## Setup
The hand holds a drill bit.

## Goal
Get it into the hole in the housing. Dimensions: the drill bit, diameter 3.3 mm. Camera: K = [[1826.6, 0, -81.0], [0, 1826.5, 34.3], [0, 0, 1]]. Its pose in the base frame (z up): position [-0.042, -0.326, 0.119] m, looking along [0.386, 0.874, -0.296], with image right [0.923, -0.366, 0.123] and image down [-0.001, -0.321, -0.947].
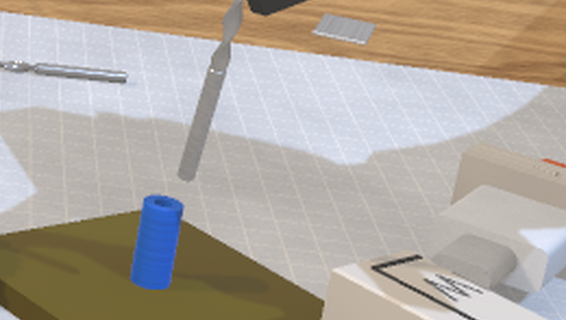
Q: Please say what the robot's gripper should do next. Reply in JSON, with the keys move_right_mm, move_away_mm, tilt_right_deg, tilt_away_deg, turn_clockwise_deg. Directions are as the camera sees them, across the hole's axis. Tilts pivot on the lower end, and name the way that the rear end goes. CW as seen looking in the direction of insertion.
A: {"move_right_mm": -3.2, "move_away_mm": 16.9, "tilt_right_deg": -5, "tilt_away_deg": 16, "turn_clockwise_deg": 0}

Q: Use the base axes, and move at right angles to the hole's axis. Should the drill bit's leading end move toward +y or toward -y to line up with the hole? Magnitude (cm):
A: +y, 1.59 cm

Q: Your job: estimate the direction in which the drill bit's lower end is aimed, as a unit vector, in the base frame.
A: [0.07, 0.27, -0.96]

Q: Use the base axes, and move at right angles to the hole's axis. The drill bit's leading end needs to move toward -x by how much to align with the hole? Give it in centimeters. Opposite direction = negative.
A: -0.65

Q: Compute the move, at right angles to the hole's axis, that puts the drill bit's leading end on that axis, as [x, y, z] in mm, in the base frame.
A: [6.5, 15.9, 0.0]
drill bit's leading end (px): (185, 176)
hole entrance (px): (163, 203)
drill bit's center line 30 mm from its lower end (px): (225, 44)
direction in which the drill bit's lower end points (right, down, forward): [-0.15, 0.82, 0.55]
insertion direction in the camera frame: [-0.12, 0.95, 0.30]
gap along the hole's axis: 1.25 cm
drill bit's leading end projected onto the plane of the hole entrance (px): (174, 238)
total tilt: 16°
